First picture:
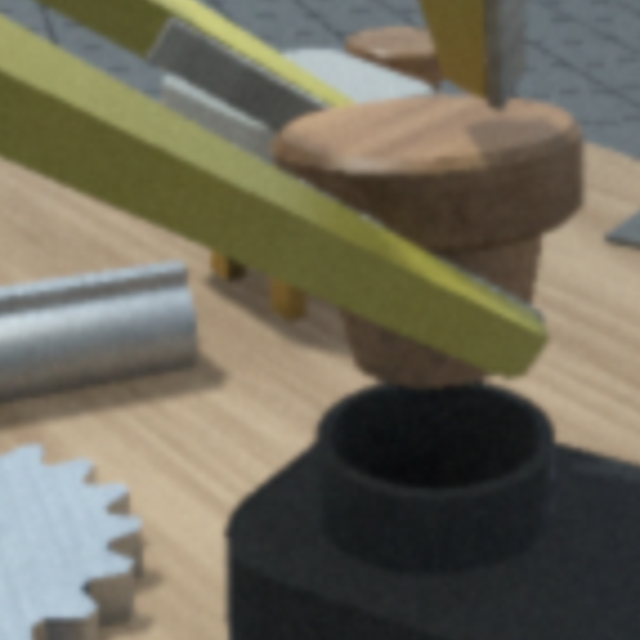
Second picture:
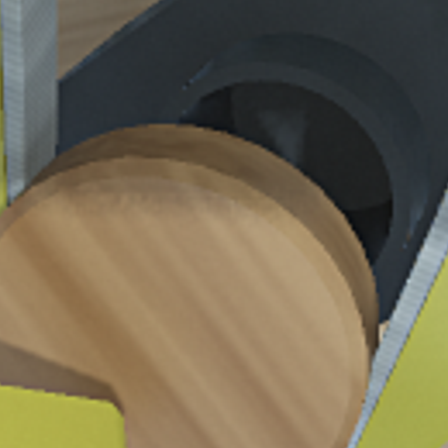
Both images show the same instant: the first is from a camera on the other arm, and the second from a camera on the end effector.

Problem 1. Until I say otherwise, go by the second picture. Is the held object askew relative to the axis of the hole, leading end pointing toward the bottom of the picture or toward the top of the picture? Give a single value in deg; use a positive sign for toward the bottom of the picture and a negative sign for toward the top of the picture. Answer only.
2
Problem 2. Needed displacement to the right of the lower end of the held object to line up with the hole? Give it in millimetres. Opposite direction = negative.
1.5
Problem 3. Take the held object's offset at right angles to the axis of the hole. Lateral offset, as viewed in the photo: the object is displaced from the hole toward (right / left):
Left
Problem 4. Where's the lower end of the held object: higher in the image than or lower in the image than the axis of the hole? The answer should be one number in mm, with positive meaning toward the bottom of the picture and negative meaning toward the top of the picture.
-0.5
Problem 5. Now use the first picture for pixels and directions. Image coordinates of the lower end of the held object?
[439, 352]
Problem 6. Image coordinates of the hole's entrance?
[436, 432]
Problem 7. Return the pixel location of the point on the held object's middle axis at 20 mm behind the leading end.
[429, 154]
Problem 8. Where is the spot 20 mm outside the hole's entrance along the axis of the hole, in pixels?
[440, 248]
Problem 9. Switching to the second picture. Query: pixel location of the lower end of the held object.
[221, 233]
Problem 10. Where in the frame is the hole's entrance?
[271, 196]
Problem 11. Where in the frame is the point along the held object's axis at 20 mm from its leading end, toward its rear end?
[163, 341]
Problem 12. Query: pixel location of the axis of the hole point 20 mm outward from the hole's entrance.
[198, 296]
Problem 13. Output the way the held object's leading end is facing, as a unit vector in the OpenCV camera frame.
[0.29, -0.43, 0.85]
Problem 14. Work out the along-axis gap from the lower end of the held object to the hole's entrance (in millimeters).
9.7 mm
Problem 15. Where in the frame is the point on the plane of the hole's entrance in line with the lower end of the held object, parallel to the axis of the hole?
[255, 188]
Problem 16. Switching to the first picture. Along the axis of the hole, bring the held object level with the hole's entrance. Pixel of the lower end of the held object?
[437, 439]
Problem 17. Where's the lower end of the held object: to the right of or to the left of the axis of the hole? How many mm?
Right, 0.1 mm
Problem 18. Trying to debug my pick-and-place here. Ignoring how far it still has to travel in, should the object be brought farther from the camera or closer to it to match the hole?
Farther
